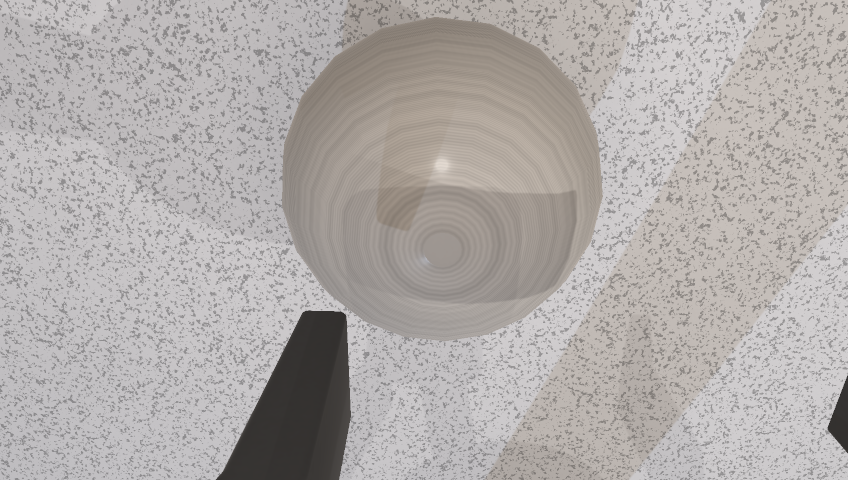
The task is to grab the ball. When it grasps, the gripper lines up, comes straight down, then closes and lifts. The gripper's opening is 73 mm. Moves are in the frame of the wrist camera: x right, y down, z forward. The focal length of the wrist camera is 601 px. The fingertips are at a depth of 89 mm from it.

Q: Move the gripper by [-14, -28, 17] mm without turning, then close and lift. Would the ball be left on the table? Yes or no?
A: Yes

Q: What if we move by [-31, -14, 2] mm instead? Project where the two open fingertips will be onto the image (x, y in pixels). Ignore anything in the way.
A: [147, 270] and [632, 281]

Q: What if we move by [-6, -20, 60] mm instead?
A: [354, 236] and [650, 242]
